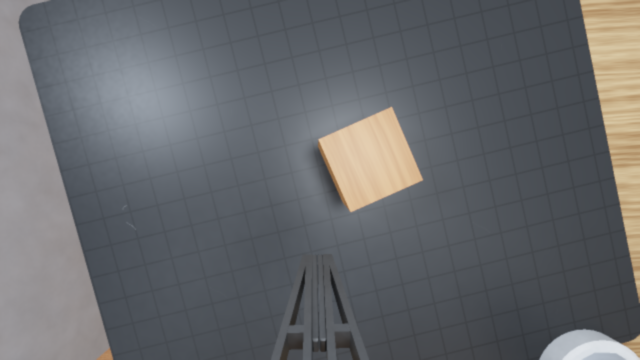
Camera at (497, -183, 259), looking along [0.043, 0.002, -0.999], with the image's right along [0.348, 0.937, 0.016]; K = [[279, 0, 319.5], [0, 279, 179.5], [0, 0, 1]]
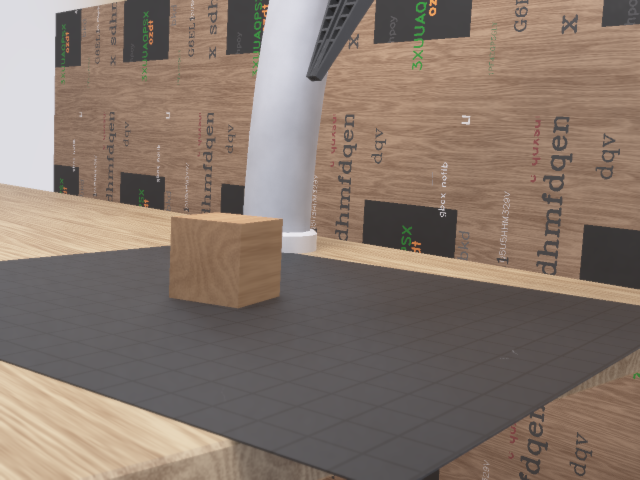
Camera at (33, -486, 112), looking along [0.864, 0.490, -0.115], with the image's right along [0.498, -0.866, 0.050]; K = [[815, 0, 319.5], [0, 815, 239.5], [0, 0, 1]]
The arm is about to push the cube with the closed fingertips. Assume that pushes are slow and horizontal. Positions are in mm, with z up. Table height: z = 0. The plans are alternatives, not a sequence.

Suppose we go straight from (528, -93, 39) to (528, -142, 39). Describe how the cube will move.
It slides, and turns clockwise by about 40° (seen from above).

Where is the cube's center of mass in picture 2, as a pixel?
(226, 257)

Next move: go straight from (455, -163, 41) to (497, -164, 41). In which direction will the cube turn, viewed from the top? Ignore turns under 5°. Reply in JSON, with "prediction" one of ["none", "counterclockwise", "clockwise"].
{"prediction": "counterclockwise"}

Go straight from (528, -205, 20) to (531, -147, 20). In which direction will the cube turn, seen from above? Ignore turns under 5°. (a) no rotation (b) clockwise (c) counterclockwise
c

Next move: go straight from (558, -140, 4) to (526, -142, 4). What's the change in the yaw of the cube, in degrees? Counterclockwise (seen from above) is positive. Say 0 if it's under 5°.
0

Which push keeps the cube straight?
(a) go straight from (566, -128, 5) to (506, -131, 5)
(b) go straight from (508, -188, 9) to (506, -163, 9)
(b)

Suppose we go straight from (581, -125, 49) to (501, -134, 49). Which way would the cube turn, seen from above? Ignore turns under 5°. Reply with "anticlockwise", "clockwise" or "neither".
anticlockwise

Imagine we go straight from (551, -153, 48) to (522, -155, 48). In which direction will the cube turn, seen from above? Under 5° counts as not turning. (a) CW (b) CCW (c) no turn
a

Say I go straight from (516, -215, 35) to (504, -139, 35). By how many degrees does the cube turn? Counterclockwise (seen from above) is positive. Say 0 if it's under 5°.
0

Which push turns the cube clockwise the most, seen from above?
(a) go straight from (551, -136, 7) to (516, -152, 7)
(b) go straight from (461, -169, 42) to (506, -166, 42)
(a)
